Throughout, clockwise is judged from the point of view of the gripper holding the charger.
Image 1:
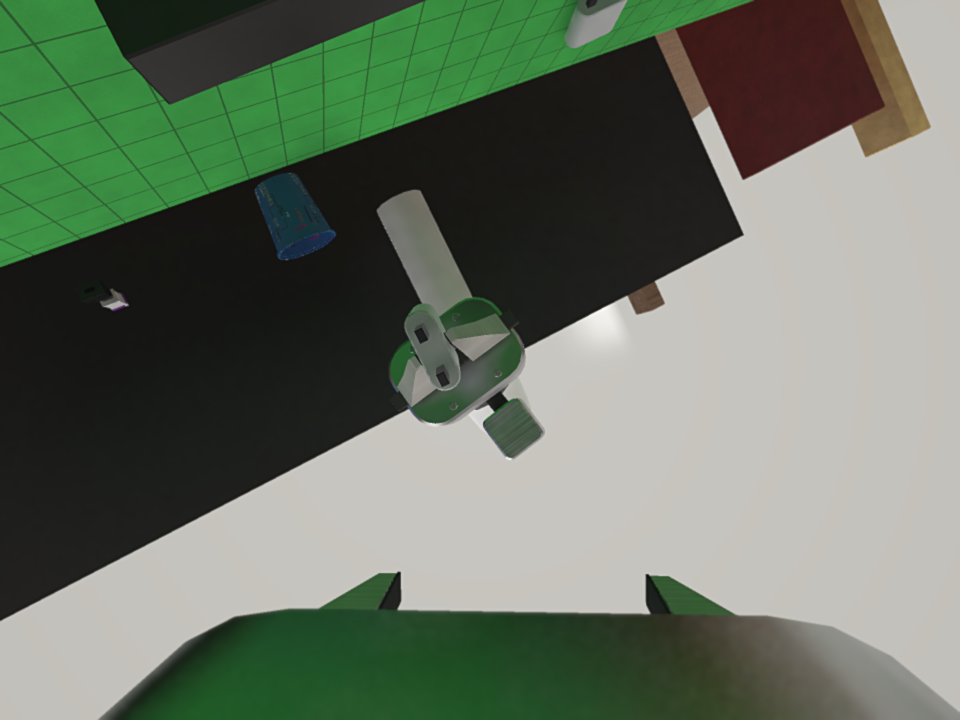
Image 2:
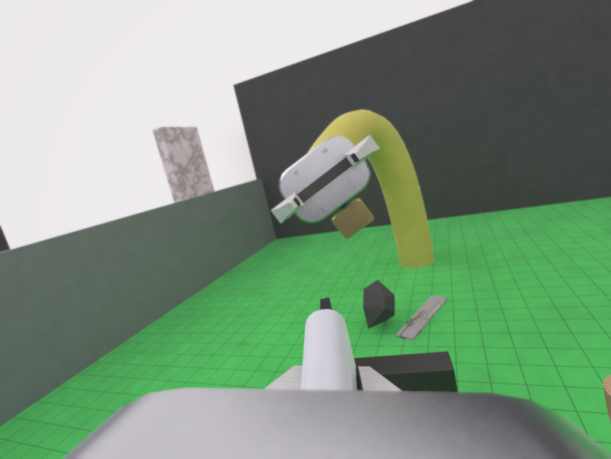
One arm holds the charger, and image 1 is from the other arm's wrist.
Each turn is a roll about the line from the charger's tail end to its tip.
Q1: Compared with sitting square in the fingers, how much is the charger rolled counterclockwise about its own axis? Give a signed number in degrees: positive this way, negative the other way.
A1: +11
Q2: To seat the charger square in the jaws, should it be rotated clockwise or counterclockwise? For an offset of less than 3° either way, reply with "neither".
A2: Clockwise
